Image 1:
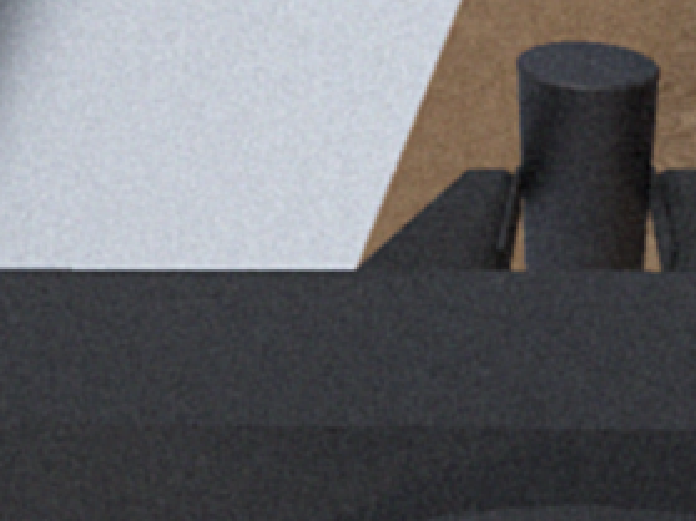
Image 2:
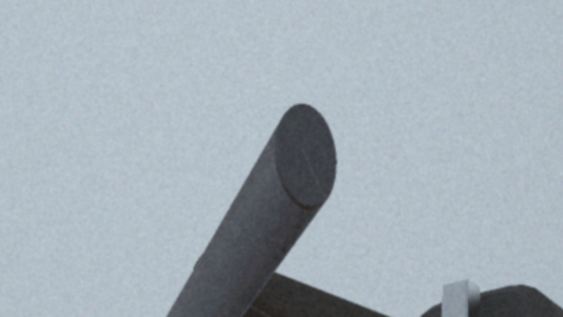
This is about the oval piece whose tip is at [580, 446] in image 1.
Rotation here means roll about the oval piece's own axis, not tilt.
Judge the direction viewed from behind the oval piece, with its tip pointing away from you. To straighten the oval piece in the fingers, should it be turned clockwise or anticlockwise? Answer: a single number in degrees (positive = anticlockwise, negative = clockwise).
7.2
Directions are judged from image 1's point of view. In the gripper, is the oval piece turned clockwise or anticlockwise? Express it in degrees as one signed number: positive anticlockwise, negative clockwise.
-7.2
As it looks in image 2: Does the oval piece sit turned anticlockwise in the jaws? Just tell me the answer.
yes
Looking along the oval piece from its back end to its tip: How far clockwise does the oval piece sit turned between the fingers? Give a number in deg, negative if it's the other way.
7.2
